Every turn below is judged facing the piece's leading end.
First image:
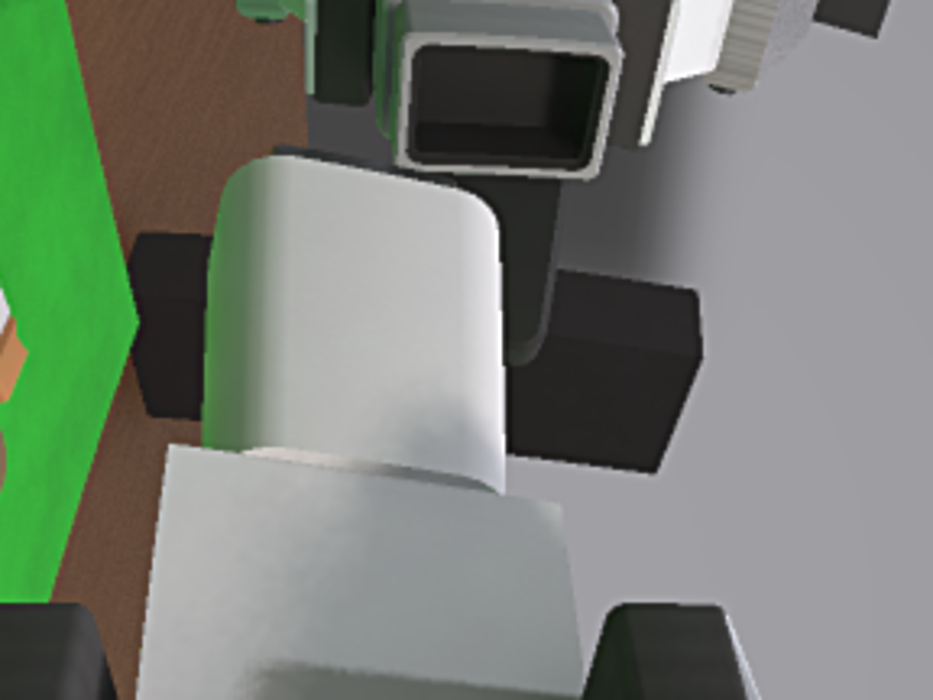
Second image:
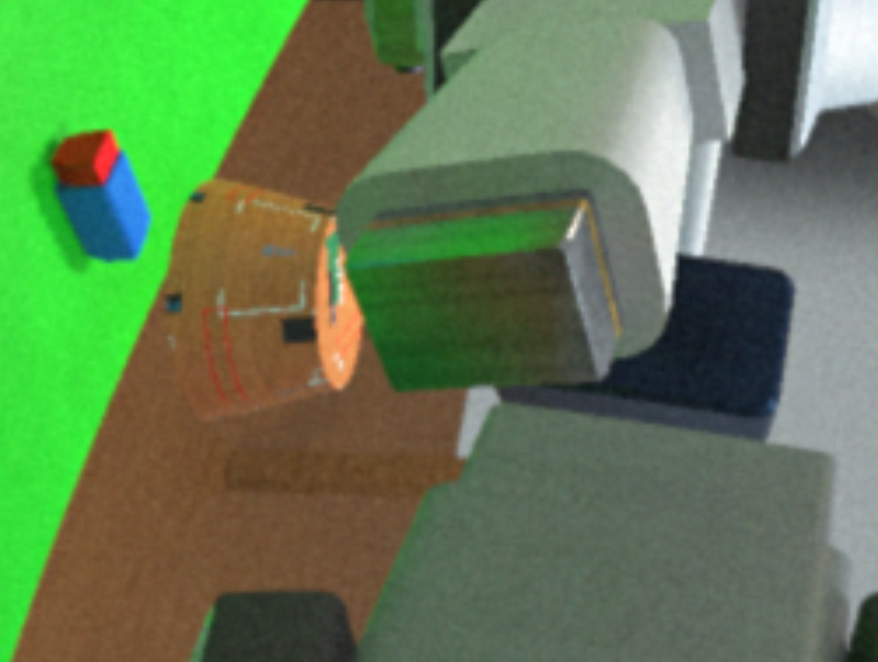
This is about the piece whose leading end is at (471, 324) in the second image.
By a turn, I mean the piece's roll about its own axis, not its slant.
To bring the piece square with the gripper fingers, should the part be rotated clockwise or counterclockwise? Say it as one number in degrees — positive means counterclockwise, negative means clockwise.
-13.1
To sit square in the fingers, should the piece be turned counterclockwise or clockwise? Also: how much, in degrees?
clockwise, 13.1°
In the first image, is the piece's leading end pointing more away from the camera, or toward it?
away
